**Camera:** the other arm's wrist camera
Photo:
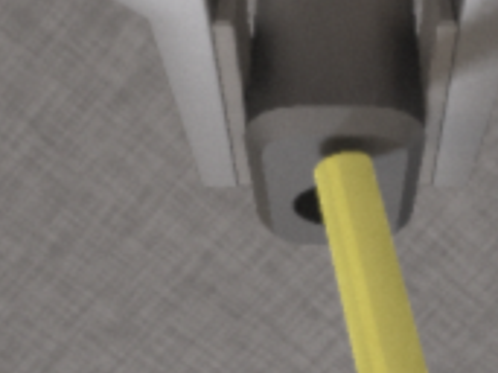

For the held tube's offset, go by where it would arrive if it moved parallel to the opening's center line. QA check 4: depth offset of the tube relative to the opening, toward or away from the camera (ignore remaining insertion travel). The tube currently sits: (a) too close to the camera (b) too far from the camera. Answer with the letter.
a
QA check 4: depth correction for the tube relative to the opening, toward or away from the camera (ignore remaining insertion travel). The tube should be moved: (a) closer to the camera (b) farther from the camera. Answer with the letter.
b
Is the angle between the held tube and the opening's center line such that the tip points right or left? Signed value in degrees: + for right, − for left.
-12
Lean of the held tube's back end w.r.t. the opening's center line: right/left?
right
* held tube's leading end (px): [343, 168]
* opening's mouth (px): [336, 206]
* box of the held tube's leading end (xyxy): [314, 152, 371, 182]
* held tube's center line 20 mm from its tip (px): [381, 328]
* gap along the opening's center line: 2.2 mm
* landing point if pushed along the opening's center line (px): [342, 152]
